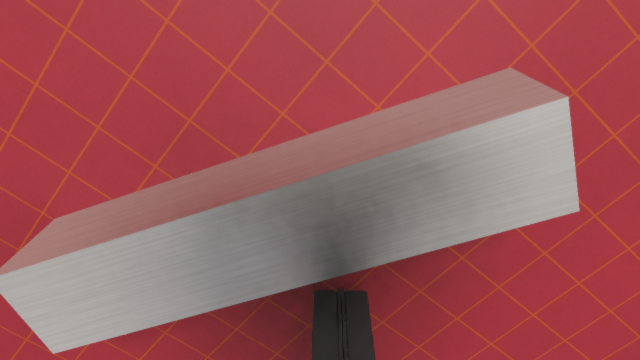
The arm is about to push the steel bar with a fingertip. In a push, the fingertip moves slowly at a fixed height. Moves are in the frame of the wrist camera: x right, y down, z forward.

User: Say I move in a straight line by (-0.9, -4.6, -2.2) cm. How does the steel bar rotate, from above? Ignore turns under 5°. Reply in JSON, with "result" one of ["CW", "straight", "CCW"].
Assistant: {"result": "CCW"}

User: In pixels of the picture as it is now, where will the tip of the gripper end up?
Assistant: (305, 138)

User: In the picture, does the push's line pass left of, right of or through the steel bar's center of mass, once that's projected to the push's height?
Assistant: Right of it

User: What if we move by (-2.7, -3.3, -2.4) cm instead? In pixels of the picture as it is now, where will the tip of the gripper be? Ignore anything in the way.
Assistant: (220, 196)
